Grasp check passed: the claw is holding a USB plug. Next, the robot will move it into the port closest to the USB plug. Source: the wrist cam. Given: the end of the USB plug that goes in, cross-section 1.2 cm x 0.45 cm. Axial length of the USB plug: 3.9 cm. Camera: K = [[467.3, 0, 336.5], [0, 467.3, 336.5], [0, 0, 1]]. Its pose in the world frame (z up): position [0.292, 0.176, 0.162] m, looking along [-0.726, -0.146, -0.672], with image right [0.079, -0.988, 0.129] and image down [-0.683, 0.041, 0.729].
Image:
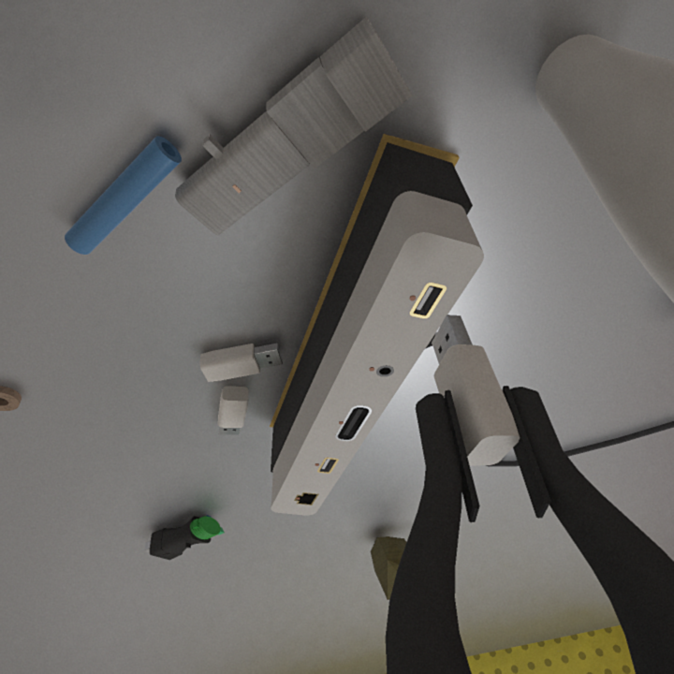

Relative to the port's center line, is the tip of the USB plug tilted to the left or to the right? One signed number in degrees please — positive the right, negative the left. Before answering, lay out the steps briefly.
Tip at (445, 329)
30 mm back along its center line: (478, 418)
If it were straight, that would be at (471, 416)
The difference has a component of 6.6 px to the right
At about 4.23 px/mm, that's 6.6 / 4.23 = 1.6 mm
Its back end leans asin(1.6 / 30) = 3° that way, so its tip points to the left
Answer: -3
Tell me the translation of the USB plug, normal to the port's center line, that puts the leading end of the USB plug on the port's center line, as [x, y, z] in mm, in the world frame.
[-4.3, 1.2, 0.0]
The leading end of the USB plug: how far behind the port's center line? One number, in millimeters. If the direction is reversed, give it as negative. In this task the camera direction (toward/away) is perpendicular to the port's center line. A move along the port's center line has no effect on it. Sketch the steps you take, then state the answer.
Tip at (445, 329), port at (427, 301)
Gap along the axis ≈ 16.9 mm
Pushed straight in, it lands at (434, 290)
Its miss has a component of 7.9 px toward the viewer
Scale that way ≈ 2.33 px/mm
Offset = 7.9 / 2.33 = 3.4 mm
Answer: -3.4
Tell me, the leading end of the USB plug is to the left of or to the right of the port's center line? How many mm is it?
Right, 2.9 mm
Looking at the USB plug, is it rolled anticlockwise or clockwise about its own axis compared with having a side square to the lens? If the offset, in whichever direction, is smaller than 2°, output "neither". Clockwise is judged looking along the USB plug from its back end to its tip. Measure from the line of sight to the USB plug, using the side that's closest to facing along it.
Clockwise
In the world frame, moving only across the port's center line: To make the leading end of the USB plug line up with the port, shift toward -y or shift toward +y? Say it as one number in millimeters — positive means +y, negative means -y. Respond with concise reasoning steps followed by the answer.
Move to the right ≈ -2.9 mm, along [0.41, -0.91, 0.07]
Move away from the viewer ≈ 3.4 mm, along [-0.91, -0.41, 0.05]
y: -2.9 × -0.91 + 3.4 × -0.41 = 1.2 mm
Answer: 1.2
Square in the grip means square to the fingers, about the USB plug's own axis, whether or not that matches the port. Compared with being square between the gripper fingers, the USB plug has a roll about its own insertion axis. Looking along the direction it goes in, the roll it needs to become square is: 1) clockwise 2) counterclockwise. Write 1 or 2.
2
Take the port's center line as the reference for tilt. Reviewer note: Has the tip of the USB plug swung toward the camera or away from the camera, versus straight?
The tip has swung 4° toward the camera.
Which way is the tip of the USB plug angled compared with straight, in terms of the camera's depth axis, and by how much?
Toward the camera, 4°
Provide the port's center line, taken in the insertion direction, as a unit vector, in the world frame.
[-0.02, -0.09, -1.00]
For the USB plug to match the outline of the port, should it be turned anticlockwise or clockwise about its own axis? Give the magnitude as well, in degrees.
Clockwise, 6°
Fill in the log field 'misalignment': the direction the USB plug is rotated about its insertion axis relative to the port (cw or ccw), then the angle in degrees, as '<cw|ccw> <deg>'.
ccw 6
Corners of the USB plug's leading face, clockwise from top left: (446, 313), (461, 314), (445, 343), (431, 342)
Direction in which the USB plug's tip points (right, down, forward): [-0.12, -0.74, 0.66]
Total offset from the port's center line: 4.4 mm
